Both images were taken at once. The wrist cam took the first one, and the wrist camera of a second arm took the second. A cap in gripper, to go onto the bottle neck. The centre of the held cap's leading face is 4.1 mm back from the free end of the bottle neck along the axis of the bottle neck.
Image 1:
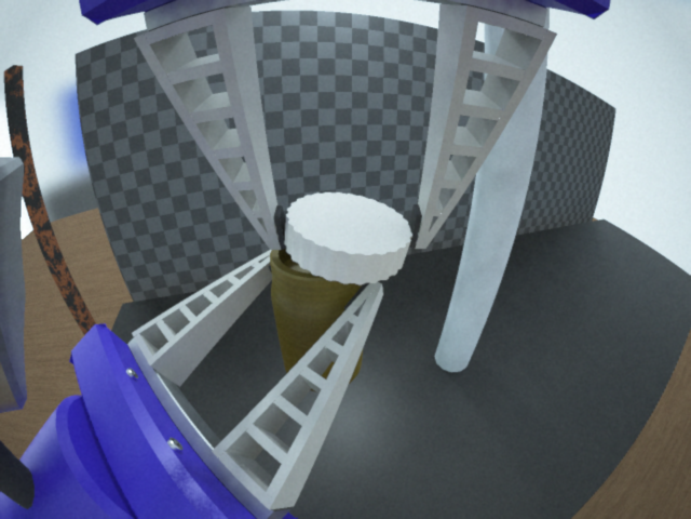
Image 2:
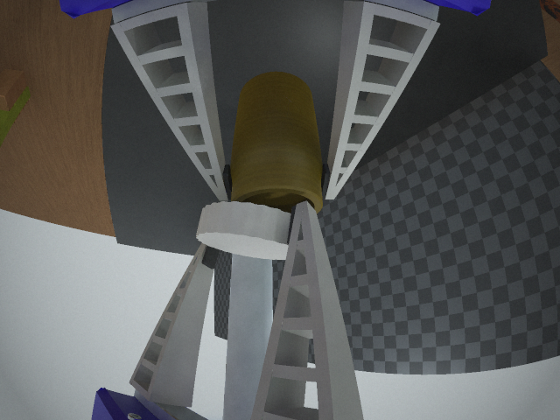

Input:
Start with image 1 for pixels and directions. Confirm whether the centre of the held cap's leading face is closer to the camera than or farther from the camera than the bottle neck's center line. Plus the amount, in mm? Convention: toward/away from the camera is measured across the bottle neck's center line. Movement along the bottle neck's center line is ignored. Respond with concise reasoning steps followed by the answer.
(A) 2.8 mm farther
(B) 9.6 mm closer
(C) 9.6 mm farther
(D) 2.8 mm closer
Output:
Image 1: leading end at (345, 244), bottle neck at (318, 250)
Image 2: leading end at (254, 222), bottle neck at (276, 209)
Let g be the gap along the axis, d the offset away from image 1's camera, and s the offset to the right in image 1
s ≈ 10.5 mm
In image 1 it looks 1.9 mm out along the axis: 0.86 g + 0.5 d - 0.03 s = 1.9
In image 2 it looks -9.9 mm across the axis (right is positive): 0.64 d - 0.77 s = -9.9
Solving: g = 4.2 mm, d = -2.8 mm
Final answer: D

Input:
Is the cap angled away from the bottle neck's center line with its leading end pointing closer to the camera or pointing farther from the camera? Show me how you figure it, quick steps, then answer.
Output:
Leading end at (345, 244)
10 mm back along its center line: (349, 221)
If it were straight, that would be at (346, 220)
The difference has a component of 0.7 px closer to the camera
At about 1.16 px/mm, that's 0.7 / 1.16 = 0.6 mm
Its back end leans asin(0.6 / 10) = 3° that way, so its leading end points farther from the camera
Final answer: farther

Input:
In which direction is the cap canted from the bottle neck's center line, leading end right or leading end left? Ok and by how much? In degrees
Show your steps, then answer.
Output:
Leading end at (345, 244)
10 mm back along its center line: (349, 221)
If it were straight, that would be at (346, 220)
The difference has a component of 3.8 px right
At about 2.77 px/mm, that's 3.8 / 2.77 = 1.4 mm
Its back end leans asin(1.4 / 10) = 8° that way, so its leading end points left
Final answer: 8 degrees left

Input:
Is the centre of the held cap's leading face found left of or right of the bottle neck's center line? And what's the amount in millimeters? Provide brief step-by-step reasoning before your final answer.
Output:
Leading end at (345, 244), bottle neck at (318, 250)
Gap along the axis ≈ 4.1 mm
Pushed straight on, it lands at (345, 254)
Its miss has a component of 27.0 px right
Scale that way ≈ 2.57 px/mm
Offset = 27.0 / 2.57 = 10.5 mm
Final answer: 10.5 mm right

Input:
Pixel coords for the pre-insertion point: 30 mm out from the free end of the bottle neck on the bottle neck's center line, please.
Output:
(316, 176)

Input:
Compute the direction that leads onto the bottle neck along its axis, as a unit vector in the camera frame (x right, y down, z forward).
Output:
[-0.02, 0.85, 0.53]

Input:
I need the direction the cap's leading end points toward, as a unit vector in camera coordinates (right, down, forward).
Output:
[-0.16, 0.80, 0.57]

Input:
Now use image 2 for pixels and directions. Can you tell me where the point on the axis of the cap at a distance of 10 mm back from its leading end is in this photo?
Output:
(250, 245)

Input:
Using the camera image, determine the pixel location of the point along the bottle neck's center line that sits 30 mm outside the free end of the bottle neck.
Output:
(277, 282)

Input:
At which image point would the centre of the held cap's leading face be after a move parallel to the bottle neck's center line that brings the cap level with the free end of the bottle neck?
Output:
(254, 214)

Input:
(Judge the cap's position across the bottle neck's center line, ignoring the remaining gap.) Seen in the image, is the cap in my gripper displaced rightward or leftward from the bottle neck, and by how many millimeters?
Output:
Leftward, 9.6 mm

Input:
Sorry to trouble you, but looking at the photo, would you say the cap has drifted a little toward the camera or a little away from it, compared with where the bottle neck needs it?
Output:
away

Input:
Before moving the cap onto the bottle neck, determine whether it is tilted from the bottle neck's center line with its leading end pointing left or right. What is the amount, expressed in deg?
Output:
8 degrees right

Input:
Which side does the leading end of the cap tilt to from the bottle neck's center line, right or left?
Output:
right
